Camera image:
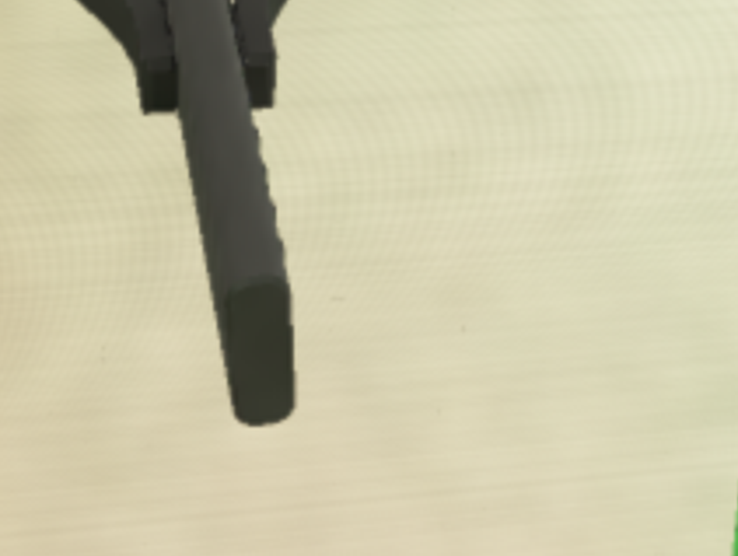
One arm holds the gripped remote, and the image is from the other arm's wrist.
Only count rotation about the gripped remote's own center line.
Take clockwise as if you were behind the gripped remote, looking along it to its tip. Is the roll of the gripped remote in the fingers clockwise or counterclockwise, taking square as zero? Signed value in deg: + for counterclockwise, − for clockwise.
-5

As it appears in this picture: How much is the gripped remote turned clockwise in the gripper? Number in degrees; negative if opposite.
-5

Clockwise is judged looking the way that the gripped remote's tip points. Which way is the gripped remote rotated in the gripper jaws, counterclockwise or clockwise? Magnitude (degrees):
5° clockwise
